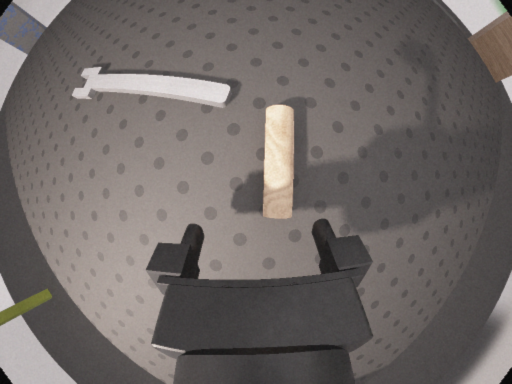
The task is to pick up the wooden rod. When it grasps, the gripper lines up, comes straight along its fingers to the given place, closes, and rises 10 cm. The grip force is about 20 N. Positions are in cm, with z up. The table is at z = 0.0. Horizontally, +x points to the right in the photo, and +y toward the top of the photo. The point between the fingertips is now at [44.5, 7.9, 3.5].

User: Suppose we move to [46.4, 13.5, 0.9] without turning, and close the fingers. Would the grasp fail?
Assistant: No.
